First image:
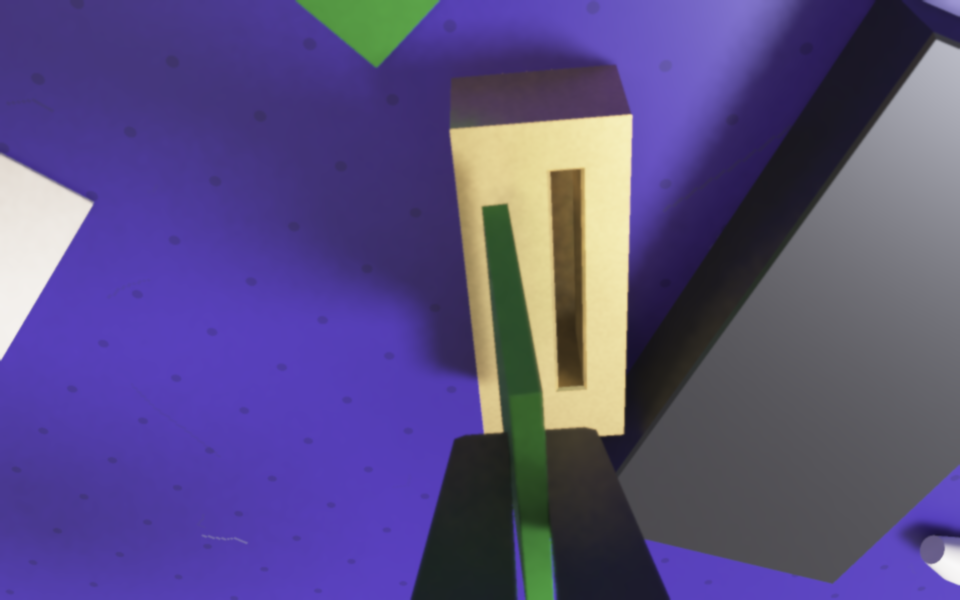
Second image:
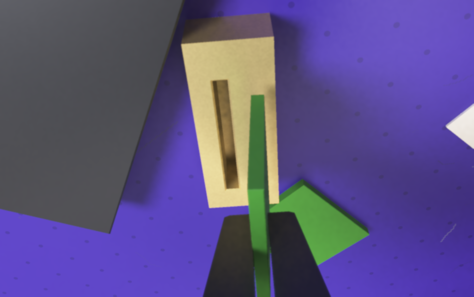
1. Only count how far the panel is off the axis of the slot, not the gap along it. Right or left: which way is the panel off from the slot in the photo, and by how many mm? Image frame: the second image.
Right, 10.3 mm
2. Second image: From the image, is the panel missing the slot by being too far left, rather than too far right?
No
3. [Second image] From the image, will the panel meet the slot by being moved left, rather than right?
Yes
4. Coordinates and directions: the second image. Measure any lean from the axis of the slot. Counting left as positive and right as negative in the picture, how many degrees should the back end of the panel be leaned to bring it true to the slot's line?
-3.5°
